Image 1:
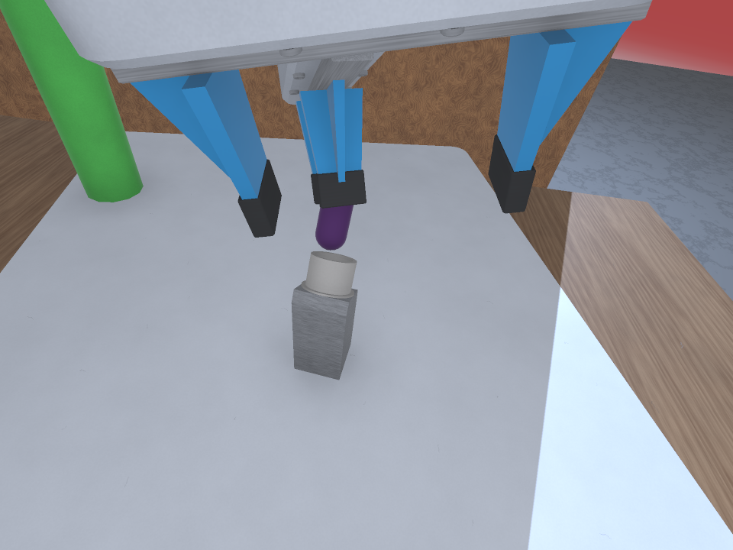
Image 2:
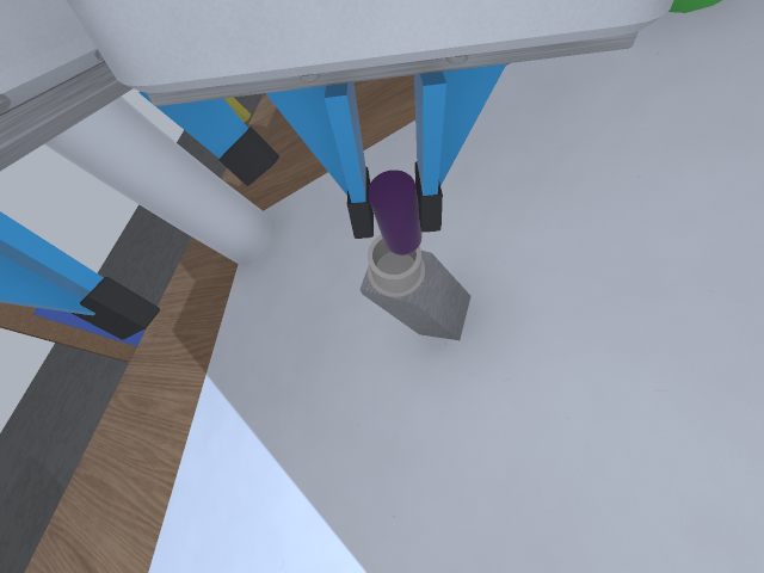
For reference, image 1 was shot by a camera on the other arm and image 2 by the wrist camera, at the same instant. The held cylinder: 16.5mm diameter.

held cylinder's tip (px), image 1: [328, 249]
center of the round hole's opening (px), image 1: [334, 257]
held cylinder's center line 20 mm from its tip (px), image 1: [335, 212]
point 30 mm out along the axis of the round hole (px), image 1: [345, 199]
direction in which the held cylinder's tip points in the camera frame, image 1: [-0.23, 0.93, 0.30]
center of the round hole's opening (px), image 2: [394, 254]
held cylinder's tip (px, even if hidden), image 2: [404, 244]
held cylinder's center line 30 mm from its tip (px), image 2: [395, 206]
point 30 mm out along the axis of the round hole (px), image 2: [389, 217]
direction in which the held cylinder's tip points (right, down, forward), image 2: [0.17, 0.36, 0.92]
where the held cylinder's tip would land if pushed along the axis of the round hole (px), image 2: [404, 247]
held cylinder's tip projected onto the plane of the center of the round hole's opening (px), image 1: [327, 254]
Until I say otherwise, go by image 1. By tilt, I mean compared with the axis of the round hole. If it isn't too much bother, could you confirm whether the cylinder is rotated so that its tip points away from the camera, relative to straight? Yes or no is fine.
Yes
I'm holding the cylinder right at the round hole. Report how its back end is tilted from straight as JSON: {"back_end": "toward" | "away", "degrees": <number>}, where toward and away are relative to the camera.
{"back_end": "toward", "degrees": 5}
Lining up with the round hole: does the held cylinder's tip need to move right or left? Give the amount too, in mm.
right, 3.8 mm
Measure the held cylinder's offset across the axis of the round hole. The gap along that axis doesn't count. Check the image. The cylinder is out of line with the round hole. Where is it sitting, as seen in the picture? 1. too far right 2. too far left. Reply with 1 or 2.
2
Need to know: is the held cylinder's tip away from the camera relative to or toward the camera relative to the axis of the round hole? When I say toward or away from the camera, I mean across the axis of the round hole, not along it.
away
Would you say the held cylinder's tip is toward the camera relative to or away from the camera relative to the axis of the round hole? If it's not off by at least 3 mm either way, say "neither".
away
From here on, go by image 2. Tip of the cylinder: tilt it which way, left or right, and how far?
5° to the left
